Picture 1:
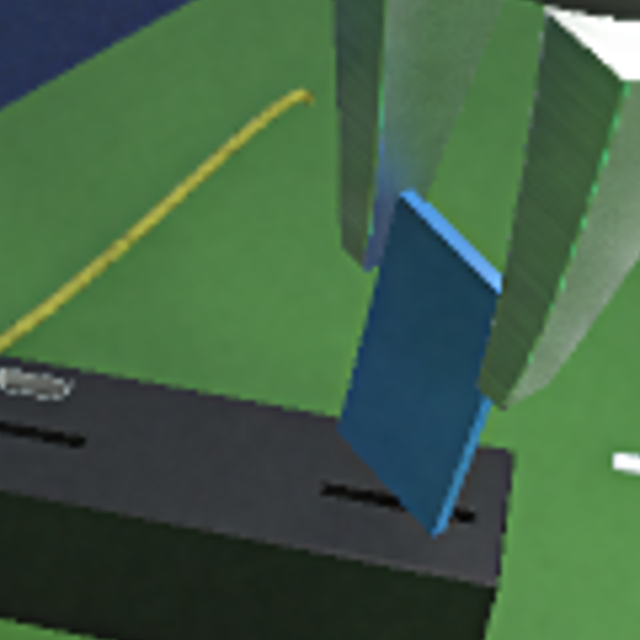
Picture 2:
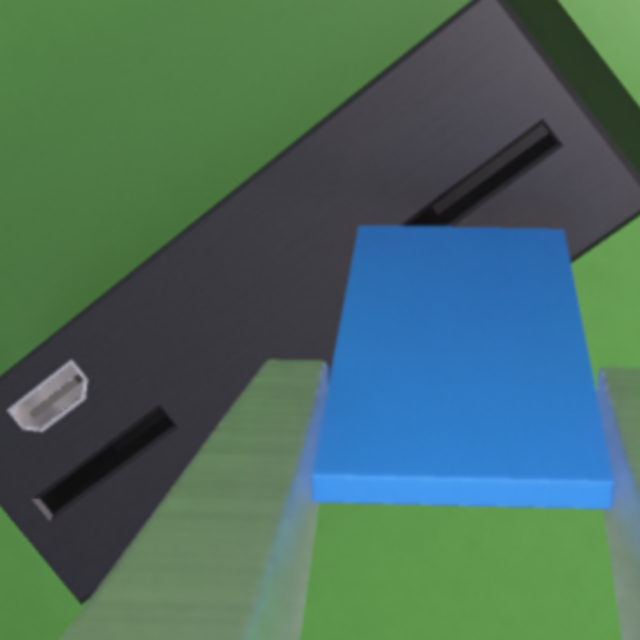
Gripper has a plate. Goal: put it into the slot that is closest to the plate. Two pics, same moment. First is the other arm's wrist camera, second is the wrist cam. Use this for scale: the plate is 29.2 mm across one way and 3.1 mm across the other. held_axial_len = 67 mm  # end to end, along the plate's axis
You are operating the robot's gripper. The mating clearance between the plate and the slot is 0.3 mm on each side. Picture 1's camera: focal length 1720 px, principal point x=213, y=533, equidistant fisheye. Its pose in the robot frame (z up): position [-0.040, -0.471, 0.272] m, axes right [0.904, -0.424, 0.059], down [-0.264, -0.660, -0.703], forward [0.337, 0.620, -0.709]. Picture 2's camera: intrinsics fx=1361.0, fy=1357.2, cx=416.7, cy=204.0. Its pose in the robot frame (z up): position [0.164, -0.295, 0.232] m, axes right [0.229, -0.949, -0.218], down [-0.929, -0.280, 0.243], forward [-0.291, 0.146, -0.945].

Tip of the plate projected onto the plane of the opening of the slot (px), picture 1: x=384, y=510
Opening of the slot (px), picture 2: x=470, y=193

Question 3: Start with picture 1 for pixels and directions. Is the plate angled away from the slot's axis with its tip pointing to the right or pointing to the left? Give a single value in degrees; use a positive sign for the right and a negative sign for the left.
-5

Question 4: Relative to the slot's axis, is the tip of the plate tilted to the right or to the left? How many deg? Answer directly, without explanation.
Left, 5 degrees
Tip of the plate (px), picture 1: x=389, y=480

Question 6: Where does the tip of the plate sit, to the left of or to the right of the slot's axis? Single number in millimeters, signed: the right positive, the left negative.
-3

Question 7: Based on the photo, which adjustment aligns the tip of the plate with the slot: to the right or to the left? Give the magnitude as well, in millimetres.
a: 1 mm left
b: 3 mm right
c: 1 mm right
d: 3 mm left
b
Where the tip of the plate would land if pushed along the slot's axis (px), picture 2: x=471, y=222

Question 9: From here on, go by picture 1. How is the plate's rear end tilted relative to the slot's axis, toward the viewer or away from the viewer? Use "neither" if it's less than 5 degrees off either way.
Toward

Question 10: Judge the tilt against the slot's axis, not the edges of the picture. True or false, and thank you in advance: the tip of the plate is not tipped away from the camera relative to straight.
False
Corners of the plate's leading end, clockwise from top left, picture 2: x=358, y=224, x=563, y=228, x=562, y=248, x=359, y=244
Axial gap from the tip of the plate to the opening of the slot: 8 mm
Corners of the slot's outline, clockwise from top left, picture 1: x=327, y=480, x=474, y=509, x=472, y=521, x=324, y=492
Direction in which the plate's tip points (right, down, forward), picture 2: [0.03, -0.35, 0.94]
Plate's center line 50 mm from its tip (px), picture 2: x=461, y=406
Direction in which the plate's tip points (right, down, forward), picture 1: [-0.09, 0.53, 0.84]
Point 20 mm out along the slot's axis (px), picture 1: x=413, y=425
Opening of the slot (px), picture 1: x=399, y=500
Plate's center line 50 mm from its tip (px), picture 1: x=441, y=315
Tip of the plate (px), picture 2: x=460, y=236
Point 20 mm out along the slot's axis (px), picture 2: x=443, y=228

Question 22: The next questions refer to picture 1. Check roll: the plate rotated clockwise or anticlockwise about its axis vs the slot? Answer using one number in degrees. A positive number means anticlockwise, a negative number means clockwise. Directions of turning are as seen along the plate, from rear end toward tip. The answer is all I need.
-40

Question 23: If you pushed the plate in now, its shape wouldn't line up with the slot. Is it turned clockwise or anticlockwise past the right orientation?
It's turned clockwise past it.

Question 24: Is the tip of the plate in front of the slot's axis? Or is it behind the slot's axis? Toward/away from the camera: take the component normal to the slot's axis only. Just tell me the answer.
In front

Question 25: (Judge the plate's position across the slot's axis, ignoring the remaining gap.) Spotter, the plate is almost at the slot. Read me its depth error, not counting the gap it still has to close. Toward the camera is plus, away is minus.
+4 mm
